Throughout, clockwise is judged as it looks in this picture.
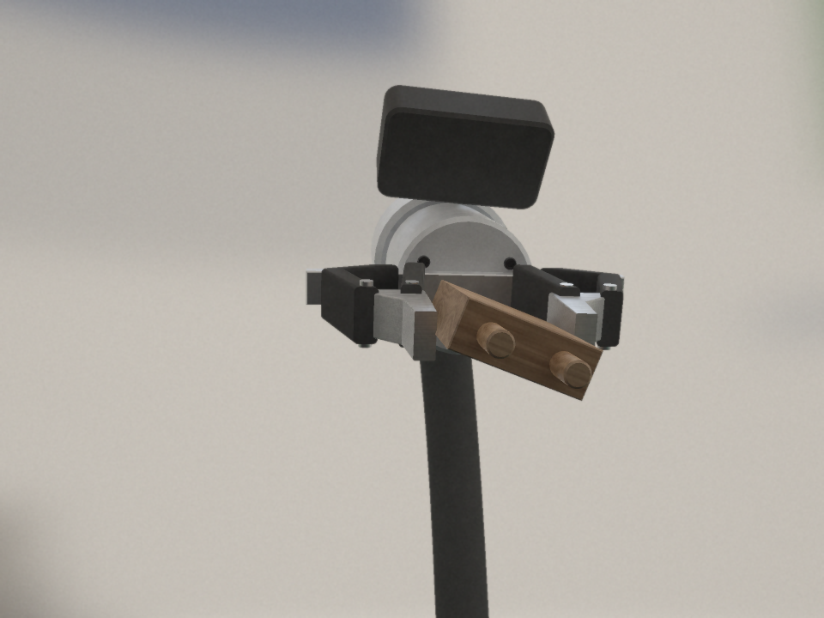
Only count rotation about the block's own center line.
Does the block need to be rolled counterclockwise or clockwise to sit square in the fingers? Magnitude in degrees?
21° counterclockwise
